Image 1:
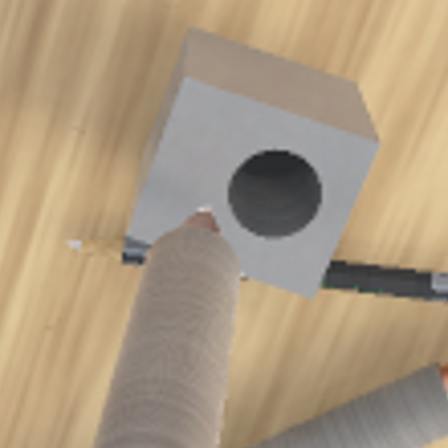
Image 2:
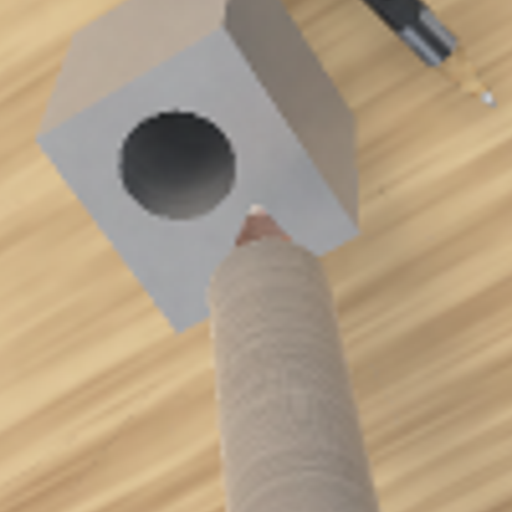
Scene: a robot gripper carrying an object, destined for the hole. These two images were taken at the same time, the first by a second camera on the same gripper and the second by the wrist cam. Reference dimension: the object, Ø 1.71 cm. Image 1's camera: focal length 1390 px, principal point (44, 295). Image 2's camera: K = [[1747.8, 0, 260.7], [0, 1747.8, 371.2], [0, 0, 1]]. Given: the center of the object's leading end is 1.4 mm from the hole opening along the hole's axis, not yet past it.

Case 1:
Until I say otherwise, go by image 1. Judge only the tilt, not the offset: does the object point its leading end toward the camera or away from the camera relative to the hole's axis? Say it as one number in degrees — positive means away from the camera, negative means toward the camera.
-3

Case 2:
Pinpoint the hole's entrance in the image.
(274, 194)

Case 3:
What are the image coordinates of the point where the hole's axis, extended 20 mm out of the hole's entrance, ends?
(279, 228)

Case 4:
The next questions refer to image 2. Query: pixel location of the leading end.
(256, 208)

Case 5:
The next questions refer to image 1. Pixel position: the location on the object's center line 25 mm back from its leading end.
(194, 261)

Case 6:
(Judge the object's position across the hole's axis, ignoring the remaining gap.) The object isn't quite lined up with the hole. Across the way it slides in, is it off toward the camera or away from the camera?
away

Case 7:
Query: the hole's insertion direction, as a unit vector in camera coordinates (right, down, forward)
[0.11, -0.37, 0.92]

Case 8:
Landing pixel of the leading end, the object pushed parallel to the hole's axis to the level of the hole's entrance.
(205, 206)

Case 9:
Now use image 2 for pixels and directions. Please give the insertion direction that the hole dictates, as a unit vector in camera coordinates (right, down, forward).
[0.03, -0.50, 0.87]

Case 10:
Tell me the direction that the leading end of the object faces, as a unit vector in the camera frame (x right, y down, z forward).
[-0.06, -0.49, 0.87]

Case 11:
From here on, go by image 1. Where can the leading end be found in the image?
(205, 209)

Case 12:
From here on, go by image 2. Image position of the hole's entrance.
(177, 166)

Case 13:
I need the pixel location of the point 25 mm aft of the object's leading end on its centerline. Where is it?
(267, 281)

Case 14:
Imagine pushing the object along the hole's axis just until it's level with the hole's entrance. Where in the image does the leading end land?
(256, 204)
